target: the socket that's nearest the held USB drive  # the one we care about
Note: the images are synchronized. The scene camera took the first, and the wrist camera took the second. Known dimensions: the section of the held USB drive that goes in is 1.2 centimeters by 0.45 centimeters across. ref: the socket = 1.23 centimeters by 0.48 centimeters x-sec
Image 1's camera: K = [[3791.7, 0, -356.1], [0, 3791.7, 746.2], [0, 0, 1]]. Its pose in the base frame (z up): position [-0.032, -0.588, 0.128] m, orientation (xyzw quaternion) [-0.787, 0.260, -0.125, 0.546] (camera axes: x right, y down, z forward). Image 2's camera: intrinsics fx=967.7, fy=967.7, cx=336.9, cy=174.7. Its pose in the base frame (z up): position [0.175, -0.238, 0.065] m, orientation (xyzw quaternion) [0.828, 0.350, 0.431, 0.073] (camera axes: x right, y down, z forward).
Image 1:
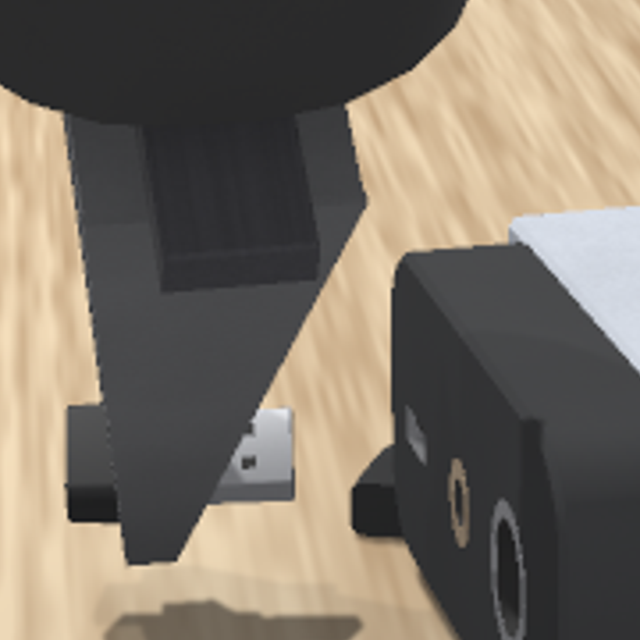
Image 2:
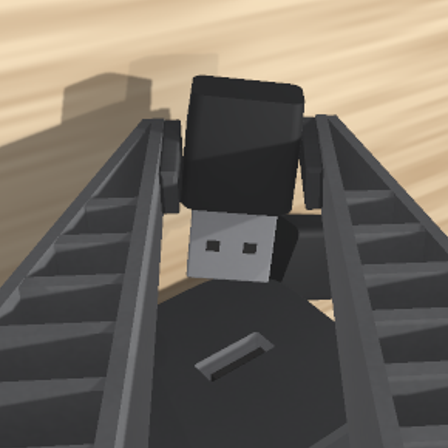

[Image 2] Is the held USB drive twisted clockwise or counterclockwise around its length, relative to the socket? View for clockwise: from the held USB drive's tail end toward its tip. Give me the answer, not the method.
clockwise
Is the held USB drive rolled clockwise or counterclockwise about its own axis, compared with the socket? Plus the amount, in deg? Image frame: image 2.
clockwise, 36°
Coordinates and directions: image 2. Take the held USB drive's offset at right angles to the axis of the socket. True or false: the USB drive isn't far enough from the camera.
False
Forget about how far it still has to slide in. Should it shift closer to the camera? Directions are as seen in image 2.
Yes
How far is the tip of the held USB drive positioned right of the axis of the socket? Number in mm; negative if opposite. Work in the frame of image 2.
-0.6
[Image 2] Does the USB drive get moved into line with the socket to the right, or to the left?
right
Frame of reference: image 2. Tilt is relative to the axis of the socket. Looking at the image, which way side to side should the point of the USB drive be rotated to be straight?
Right
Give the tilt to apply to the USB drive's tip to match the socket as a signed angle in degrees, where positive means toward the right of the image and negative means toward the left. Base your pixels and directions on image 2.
+8°
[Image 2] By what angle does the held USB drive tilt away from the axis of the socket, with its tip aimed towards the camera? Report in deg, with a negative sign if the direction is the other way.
+7
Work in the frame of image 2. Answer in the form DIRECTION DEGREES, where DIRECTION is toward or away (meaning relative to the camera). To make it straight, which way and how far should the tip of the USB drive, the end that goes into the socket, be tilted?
away 7
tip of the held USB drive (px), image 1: (293,453)
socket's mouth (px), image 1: (416,435)
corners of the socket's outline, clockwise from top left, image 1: (407,404), (425,432), (425,467), (407,438)
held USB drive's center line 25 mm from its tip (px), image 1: (100,463)
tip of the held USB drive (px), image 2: (227,272)
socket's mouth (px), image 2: (234,355)
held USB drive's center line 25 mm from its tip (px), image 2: (245,117)
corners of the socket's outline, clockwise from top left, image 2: (193,365), (256,330), (275,346), (211,382)
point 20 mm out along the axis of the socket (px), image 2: (231,254)
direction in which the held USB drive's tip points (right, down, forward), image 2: [-0.15, 0.89, 0.42]
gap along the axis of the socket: 15.9 mm
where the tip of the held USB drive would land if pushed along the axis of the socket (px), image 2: (230,352)
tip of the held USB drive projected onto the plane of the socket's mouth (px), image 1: (416,443)
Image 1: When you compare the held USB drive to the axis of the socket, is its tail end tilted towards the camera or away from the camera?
away
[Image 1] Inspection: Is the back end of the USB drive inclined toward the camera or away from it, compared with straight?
The back end is inclined 10° away from the camera.
